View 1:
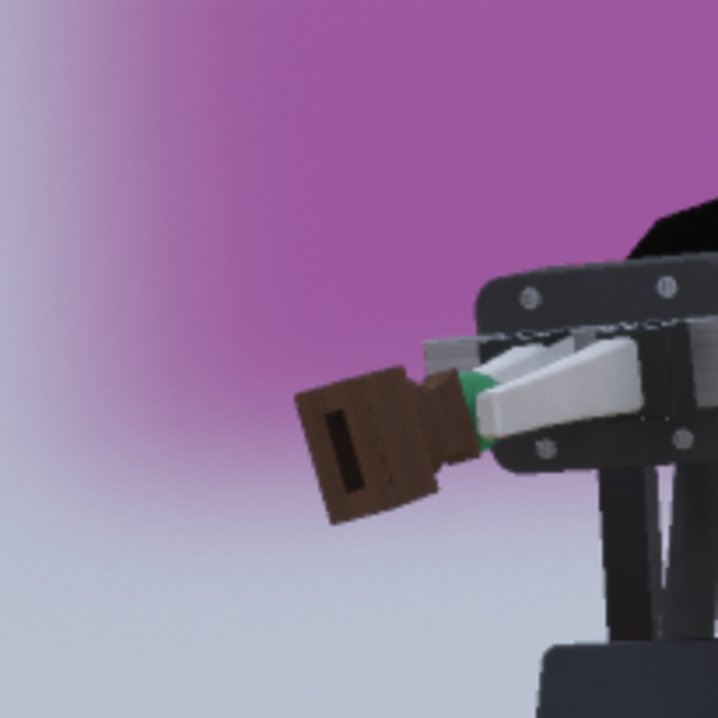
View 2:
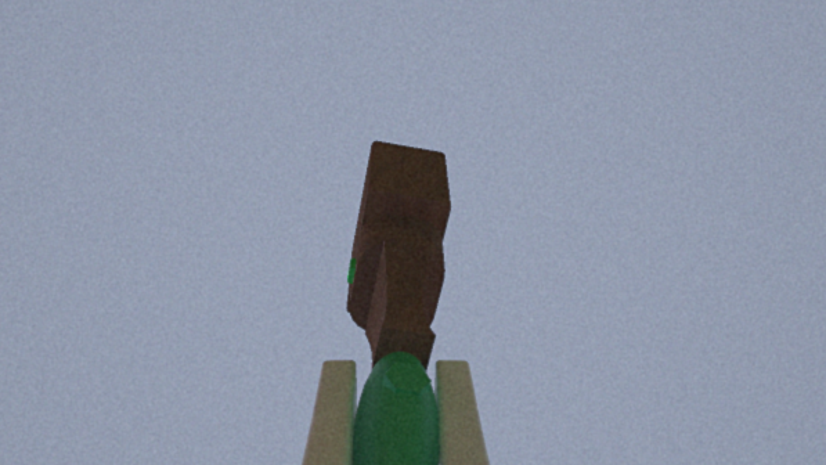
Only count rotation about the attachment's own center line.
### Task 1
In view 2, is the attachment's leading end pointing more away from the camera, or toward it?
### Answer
away

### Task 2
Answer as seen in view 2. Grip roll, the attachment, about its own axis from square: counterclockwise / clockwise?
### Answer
clockwise

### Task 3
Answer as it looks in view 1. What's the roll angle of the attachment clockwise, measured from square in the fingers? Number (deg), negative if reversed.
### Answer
-11
